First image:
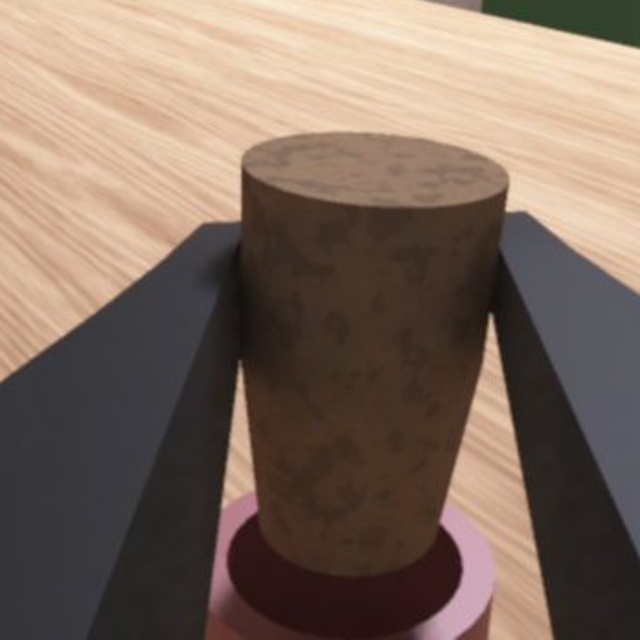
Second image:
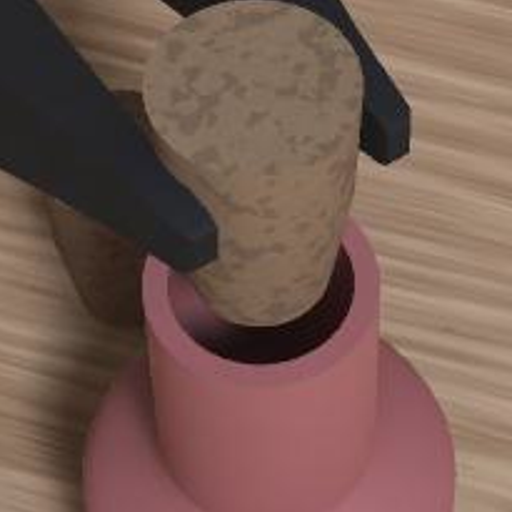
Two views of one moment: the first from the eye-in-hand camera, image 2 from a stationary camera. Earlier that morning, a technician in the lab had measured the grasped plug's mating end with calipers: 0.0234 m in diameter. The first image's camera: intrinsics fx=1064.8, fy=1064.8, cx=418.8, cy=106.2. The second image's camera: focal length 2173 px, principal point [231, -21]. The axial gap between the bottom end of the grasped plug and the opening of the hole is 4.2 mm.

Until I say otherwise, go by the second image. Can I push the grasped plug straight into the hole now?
Yes. It's lined up and straight, so slide it straight in.
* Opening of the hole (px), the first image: [345, 556]
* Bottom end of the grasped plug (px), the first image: [349, 518]
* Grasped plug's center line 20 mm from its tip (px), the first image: [363, 332]
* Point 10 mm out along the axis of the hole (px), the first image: [352, 466]
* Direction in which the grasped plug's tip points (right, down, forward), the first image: [-0.08, 0.97, 0.21]
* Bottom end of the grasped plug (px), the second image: [260, 264]
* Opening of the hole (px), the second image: [260, 282]
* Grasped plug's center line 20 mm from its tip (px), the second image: [256, 171]
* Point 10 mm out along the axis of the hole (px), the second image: [259, 237]
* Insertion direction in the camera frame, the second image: [0.03, 0.65, 0.76]
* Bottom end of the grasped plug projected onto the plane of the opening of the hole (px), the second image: [261, 283]
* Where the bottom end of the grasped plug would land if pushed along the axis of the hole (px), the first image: [346, 555]
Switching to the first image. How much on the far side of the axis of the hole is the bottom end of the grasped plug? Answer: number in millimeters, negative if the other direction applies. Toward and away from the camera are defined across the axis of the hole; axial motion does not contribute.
0.1
